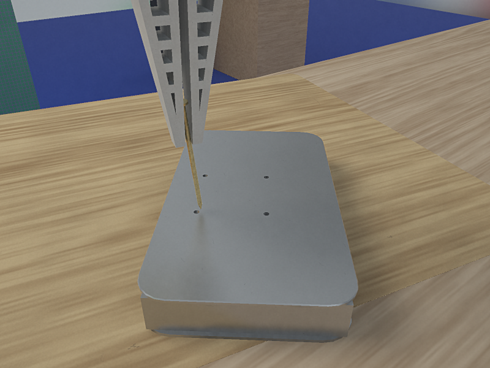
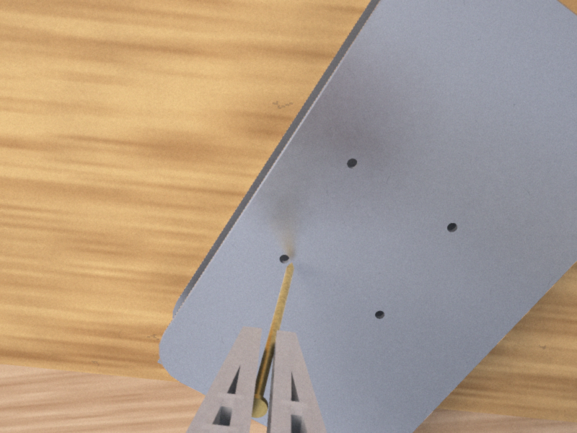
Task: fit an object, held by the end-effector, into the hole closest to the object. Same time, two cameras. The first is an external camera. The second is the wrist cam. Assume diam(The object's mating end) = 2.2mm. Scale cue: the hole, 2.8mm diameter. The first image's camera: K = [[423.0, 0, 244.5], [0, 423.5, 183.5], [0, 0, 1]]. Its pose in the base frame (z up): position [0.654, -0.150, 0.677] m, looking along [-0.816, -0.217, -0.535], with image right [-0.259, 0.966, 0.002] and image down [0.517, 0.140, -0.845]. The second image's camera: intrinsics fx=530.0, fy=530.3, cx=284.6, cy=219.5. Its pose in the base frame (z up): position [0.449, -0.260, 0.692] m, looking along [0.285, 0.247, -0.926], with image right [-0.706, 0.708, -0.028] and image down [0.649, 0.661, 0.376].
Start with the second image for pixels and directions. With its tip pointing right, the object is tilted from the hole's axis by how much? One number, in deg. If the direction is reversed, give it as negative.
+6
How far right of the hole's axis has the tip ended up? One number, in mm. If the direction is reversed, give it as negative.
+2.2
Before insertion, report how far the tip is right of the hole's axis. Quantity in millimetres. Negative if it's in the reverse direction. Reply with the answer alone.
+2.2
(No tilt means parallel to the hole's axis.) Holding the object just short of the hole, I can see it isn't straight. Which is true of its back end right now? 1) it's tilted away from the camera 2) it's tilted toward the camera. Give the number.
1
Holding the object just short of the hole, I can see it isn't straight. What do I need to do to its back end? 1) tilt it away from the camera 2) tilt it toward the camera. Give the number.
2
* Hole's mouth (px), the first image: x=196, y=211
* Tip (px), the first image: x=200, y=209
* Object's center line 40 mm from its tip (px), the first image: x=188, y=138
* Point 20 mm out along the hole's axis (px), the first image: x=193, y=176
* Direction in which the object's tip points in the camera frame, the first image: [0.07, 0.79, 0.60]
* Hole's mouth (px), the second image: x=284, y=259
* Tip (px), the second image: x=291, y=262
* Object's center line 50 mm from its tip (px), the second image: x=261, y=382
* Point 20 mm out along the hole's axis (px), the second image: x=282, y=294
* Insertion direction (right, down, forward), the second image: [0.03, -0.38, 0.93]
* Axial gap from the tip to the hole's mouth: 1.3 mm
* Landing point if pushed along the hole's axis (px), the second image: x=291, y=260
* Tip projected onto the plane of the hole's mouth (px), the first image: x=201, y=211
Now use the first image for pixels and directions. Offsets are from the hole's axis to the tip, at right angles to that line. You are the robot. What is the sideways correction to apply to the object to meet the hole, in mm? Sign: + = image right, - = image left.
-2.2 mm
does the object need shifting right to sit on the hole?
no
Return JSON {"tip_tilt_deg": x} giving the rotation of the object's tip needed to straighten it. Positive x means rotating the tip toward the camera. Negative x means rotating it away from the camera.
{"tip_tilt_deg": 4}
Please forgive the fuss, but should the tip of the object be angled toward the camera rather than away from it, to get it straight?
Yes
